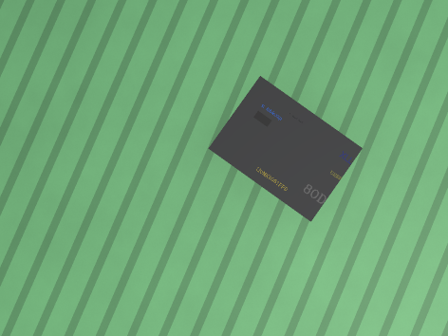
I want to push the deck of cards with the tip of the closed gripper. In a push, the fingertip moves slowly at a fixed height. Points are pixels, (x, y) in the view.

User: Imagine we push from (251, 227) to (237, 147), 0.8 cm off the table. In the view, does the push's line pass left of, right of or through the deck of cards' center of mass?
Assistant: Left of it

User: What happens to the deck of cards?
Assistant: It slides, and turns clockwise by about 30° (seen from above).
